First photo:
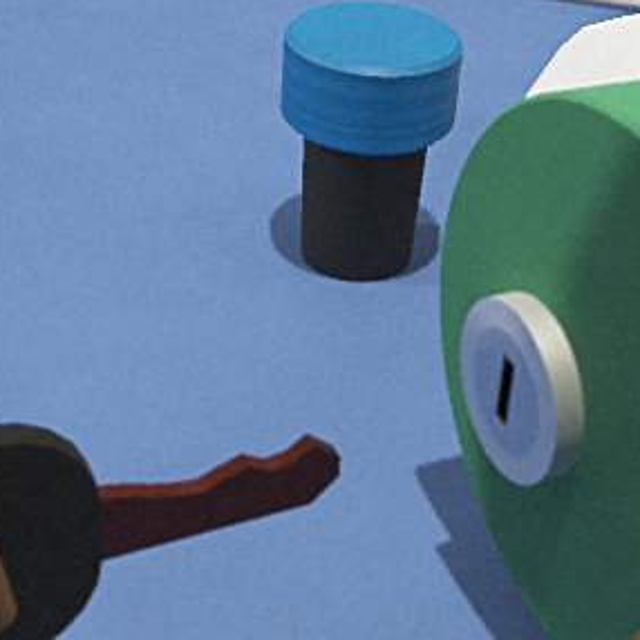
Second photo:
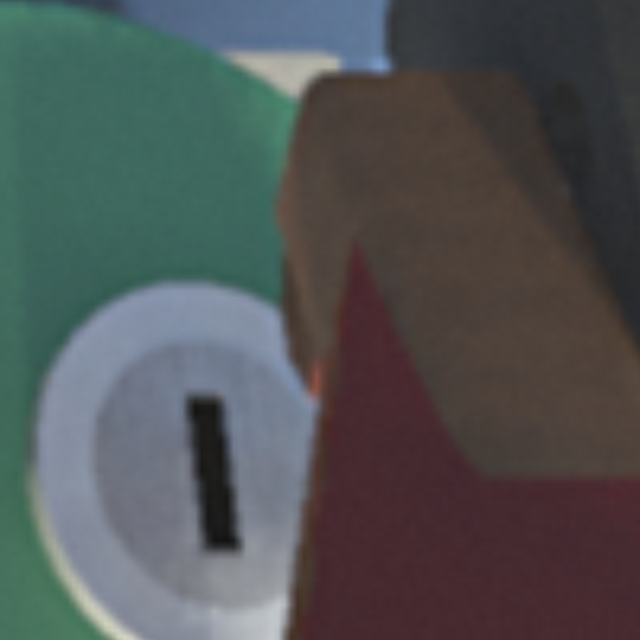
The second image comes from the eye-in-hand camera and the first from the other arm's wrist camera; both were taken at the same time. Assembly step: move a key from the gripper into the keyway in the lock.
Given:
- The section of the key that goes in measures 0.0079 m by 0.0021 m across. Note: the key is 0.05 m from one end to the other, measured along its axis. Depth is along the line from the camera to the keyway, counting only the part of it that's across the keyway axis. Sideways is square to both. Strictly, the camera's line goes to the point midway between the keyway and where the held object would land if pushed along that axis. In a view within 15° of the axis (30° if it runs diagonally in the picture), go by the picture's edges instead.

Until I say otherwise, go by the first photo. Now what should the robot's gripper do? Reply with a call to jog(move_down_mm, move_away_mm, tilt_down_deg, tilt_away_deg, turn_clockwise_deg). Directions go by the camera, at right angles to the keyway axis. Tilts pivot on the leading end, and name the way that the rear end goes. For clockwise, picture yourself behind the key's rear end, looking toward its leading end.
jog(-2.6, -3.6, 0, 0, 2)
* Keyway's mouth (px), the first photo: (505, 390)
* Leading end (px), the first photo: (336, 460)
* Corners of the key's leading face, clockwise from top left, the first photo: (332, 444), (341, 457), (339, 475), (331, 463)
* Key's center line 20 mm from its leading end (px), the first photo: (143, 510)
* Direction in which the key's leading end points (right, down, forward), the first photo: [0.88, -0.12, 0.47]
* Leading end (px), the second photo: (303, 334)
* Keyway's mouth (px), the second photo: (213, 472)
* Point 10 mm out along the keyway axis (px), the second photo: (255, 449)
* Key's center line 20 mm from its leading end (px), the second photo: (416, 260)
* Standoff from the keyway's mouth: 19 mm
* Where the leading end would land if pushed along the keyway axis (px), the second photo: (218, 389)
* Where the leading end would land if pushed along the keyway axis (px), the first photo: (496, 418)
